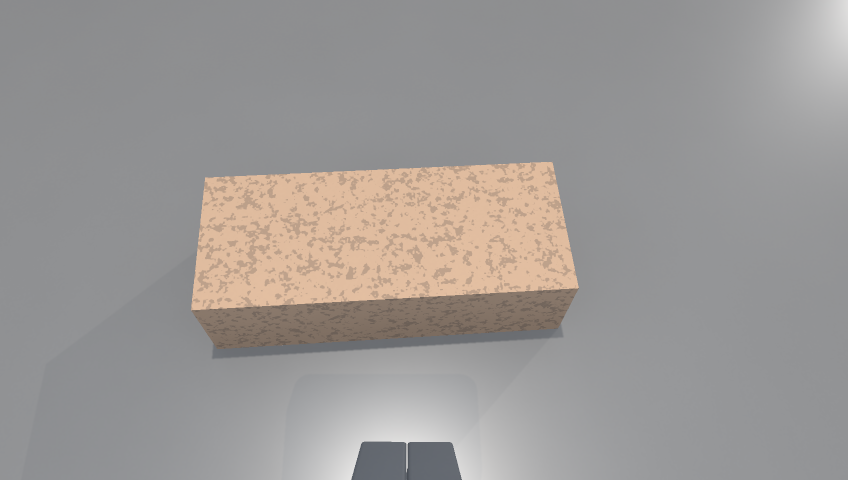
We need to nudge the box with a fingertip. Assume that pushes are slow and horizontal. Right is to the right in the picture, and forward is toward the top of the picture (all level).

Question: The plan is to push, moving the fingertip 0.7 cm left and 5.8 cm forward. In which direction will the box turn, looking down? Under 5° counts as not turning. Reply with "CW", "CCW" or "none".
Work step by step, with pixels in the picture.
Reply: The push goes from [406, 479] to [385, 253].
In the picture, it goes mostly up.
The center of mass is at [385, 254]. Projected to the push's height, it's at [386, 259].
The push's line passes through the center of mass.
Pushing up, through the center of mass, slides it with almost no turn.
Answer: none
